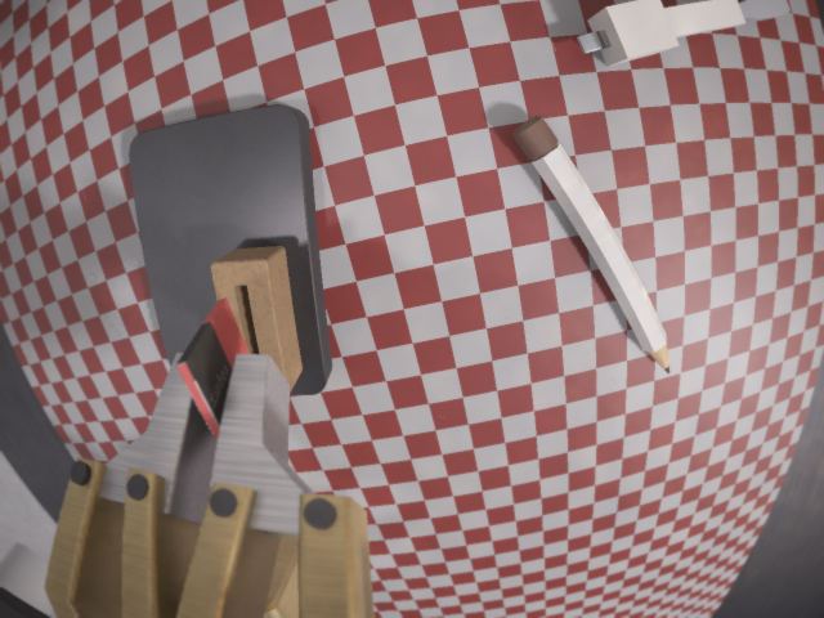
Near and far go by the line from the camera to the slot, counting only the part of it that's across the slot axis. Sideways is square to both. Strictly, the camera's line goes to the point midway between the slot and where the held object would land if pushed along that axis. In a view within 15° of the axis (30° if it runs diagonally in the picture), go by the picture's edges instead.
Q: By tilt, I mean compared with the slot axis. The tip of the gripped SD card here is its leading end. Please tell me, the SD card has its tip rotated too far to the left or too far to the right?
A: Too far to the left.
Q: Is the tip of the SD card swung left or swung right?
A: It's swung left.
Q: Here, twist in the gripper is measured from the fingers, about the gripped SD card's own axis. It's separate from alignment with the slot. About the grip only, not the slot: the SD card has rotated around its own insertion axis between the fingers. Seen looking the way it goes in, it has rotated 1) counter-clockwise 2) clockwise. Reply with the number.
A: 1
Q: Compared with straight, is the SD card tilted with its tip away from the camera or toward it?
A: It's tilted with its tip away from the camera.
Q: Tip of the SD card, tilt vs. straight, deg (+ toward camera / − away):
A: -10°
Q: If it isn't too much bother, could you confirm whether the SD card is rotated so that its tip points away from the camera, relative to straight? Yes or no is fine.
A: Yes
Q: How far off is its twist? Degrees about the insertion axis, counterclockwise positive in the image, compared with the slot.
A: +11
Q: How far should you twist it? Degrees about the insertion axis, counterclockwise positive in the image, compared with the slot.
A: -11
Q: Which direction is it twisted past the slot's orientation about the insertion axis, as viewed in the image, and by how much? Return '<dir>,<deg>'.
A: counterclockwise,11
